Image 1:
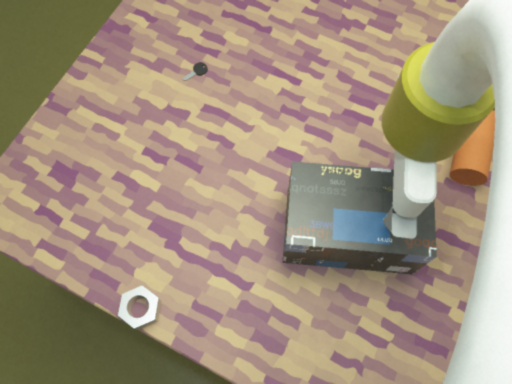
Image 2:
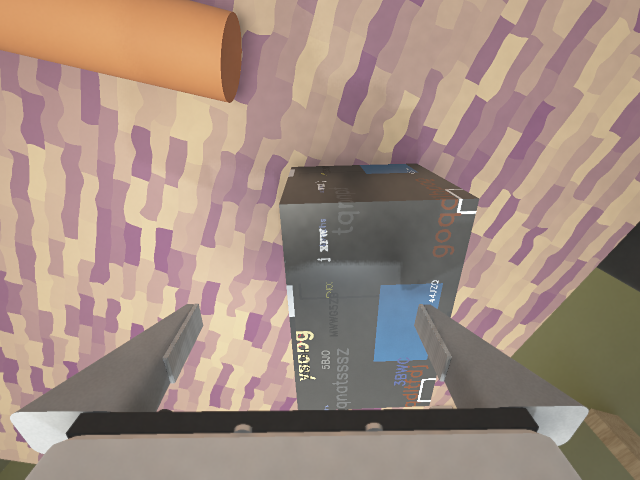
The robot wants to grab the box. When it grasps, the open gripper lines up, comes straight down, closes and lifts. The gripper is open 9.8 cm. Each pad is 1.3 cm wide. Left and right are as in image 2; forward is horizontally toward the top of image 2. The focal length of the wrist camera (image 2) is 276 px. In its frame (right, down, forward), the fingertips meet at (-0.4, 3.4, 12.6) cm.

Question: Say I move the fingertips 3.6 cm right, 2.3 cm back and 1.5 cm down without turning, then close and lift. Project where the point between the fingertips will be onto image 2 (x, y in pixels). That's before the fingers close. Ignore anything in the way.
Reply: (376, 327)

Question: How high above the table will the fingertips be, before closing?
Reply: 8.5 cm

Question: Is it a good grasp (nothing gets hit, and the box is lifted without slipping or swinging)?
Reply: No

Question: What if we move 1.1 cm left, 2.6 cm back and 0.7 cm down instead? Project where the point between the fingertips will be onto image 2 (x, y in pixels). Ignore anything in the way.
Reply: (290, 343)

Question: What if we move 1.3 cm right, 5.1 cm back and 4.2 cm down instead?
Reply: (330, 329)
